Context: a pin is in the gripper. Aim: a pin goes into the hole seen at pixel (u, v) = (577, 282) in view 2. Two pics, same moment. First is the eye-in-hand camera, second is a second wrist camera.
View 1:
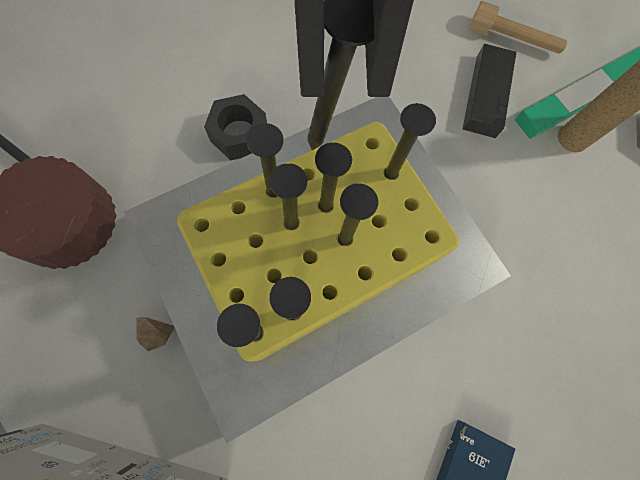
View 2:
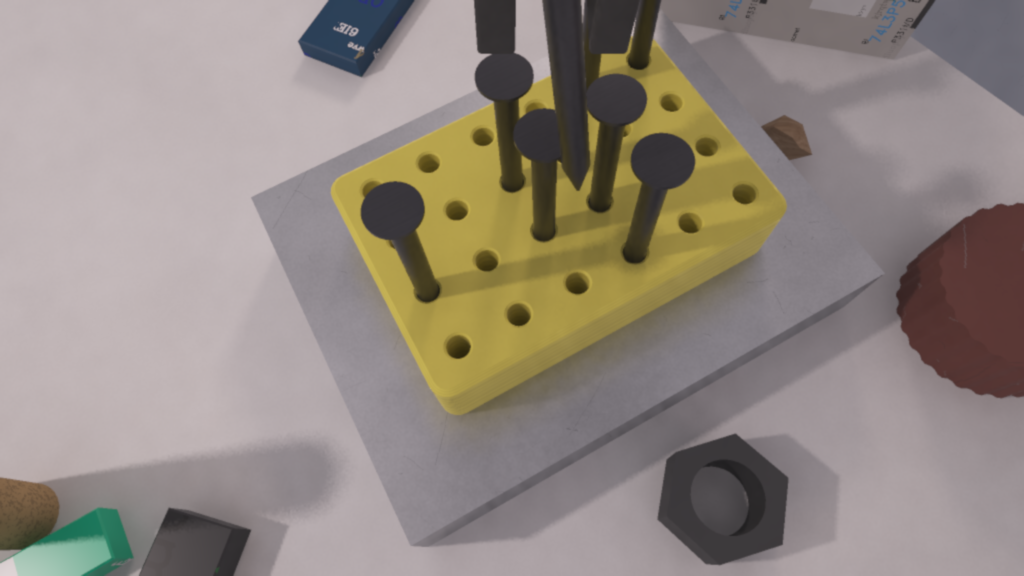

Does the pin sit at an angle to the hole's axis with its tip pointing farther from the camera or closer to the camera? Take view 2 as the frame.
Closer
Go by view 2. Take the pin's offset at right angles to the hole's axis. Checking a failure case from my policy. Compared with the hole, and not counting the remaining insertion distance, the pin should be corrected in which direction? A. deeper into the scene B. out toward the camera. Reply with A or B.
B
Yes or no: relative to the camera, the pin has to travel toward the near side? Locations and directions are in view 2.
Yes
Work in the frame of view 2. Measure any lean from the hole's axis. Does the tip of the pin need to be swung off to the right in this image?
No.
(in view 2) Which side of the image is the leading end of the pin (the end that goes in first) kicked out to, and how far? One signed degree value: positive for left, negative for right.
-6°
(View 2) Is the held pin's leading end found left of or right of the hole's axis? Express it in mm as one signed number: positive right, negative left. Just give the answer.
-2.3
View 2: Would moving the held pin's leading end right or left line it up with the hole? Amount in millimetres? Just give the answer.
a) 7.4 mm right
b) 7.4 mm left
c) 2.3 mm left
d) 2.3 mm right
d
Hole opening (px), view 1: (307, 173)
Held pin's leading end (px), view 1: (312, 149)
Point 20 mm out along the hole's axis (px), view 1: (308, 152)
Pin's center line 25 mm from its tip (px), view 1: (322, 116)
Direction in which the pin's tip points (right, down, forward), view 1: [-0.14, 0.19, 0.97]
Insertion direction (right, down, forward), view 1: [-0.05, 0.28, 0.96]
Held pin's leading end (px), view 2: (578, 189)
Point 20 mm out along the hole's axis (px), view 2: (581, 249)
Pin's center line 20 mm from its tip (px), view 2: (572, 128)
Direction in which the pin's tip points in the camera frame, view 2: [0.14, 0.45, 0.88]
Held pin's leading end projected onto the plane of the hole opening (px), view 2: (571, 257)
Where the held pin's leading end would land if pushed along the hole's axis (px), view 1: (310, 188)
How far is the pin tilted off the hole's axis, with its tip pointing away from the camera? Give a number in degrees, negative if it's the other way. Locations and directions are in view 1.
5
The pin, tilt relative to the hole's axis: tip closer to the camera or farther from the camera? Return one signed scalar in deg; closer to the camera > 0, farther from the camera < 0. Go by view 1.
-5
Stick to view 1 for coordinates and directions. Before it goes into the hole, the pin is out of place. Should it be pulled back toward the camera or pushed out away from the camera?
Pushed out
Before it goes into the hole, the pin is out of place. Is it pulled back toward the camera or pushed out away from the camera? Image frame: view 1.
Pulled back
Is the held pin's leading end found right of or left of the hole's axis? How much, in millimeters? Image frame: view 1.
1.6 mm right
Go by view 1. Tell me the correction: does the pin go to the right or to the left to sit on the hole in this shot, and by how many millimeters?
To the left, 1.6 millimeters
